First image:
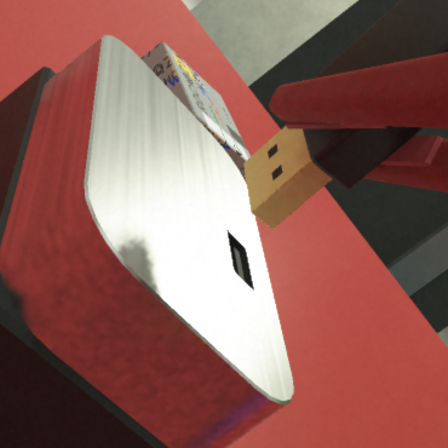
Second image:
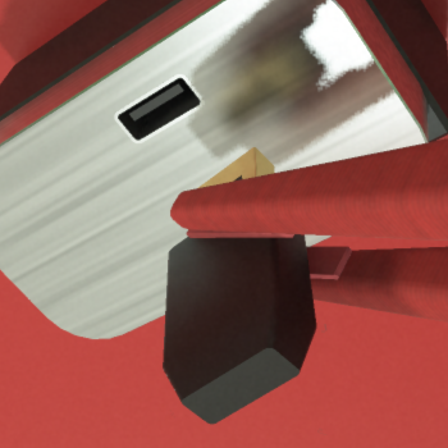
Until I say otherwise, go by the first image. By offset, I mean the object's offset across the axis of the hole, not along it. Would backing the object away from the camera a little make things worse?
No

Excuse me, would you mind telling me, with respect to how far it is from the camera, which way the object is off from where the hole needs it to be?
Too near the camera

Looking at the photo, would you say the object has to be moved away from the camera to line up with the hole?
Yes

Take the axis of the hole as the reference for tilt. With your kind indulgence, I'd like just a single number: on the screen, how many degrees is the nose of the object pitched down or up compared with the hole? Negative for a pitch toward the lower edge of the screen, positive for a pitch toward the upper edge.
-3°

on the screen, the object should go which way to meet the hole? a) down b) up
a

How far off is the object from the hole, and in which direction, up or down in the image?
6 mm up

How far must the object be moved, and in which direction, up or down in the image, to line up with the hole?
6 mm down

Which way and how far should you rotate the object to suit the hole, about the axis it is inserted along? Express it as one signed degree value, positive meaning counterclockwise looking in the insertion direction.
-5°

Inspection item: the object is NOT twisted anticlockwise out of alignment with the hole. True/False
False

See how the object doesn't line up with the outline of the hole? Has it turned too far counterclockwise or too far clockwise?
counterclockwise

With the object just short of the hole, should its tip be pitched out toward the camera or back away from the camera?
Out toward the camera

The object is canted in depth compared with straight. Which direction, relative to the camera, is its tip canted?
Away from the camera
